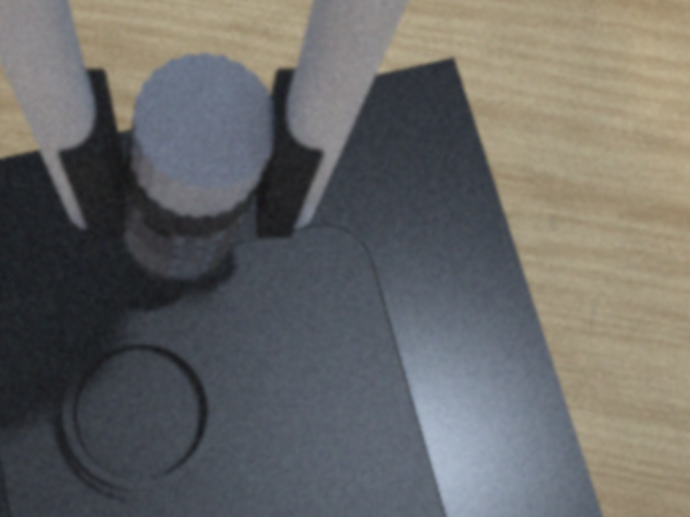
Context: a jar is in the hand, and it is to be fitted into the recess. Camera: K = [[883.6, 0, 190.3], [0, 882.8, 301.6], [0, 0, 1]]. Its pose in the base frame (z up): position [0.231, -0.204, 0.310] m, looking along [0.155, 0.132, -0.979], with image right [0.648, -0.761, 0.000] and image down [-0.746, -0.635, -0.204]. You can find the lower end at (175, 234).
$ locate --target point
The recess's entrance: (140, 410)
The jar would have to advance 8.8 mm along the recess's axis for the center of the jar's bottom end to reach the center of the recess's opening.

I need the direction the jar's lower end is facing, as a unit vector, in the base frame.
[-0.07, 0.06, -1.00]

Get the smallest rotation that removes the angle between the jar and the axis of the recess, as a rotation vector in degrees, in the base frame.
[-4, -4, 0]

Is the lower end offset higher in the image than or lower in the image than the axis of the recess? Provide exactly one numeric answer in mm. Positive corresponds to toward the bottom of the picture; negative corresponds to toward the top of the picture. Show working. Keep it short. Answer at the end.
Lower end at (175, 234), recess at (140, 410)
Gap along the axis ≈ 8.8 mm
Pushed straight in, it lands at (176, 246)
Its miss has a component of 164.1 px toward the top of the picture
Scale that way ≈ 4.95 px/mm
Offset = 164.1 / 4.95 = 33.2 mm
Final answer: -33.2

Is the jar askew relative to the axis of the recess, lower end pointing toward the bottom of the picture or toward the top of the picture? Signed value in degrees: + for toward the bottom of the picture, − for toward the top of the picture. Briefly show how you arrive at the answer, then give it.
Lower end at (175, 234)
50 mm back along its center line: (203, 128)
If it were straight, that would be at (169, 133)
The difference has a component of 5.5 px toward the top of the picture
At about 6.83 px/mm, that's 5.5 / 6.83 = 0.8 mm
Its back end leans asin(0.8 / 50) = 1° that way, so its lower end points toward the bottom of the picture
Final answer: 1

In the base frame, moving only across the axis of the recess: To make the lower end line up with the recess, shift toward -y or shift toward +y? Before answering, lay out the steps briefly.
Move to the right ≈ -6.8 mm, along [0.65, -0.76, 0.00]
Move toward the bottom of the picture ≈ 33.1 mm, along [-0.76, -0.65, 0.00]
y: -6.8 × -0.76 + 33.1 × -0.65 = -16.3 mm
Final answer: -y

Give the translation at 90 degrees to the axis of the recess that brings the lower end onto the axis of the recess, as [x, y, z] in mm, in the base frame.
[-29.7, -16.3, 0.0]

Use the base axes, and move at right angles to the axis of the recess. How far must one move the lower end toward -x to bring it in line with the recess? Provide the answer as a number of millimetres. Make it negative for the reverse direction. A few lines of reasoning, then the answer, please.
Move to the right ≈ -6.8 mm, along [0.65, -0.76, 0.00]
Move toward the bottom of the picture ≈ 33.1 mm, along [-0.76, -0.65, 0.00]
x: -6.8 × 0.65 + 33.1 × -0.76 = -29.6 mm
Final answer: 29.6

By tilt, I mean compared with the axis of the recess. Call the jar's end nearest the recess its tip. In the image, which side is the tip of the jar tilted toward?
Left
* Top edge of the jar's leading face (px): (175, 193)
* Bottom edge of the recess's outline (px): (139, 479)
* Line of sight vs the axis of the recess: 6 degrees
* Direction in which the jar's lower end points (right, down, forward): [-0.09, 0.22, 0.97]
